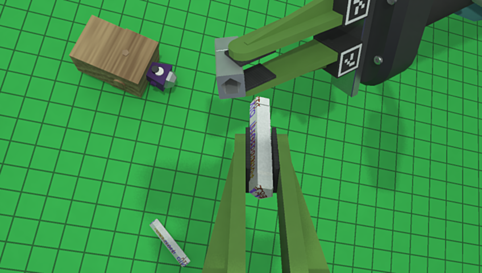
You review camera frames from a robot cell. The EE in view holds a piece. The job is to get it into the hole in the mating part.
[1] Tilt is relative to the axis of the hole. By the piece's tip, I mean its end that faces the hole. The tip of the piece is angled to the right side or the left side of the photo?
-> It is angled to the right side.
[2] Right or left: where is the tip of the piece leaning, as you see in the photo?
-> right
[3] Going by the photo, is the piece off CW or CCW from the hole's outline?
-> It's off 17° CCW.
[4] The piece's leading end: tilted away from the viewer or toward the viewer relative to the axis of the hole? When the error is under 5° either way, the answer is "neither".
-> neither
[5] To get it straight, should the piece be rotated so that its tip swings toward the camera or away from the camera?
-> Away from the camera
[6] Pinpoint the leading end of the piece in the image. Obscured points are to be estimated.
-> (260, 103)
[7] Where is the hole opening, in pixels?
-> (231, 86)
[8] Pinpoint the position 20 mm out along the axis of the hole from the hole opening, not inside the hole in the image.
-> (234, 116)
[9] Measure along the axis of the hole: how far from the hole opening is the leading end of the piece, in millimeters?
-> 13.9 mm
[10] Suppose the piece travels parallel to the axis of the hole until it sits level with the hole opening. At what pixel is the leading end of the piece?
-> (257, 83)
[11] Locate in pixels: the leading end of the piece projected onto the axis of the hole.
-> (233, 106)
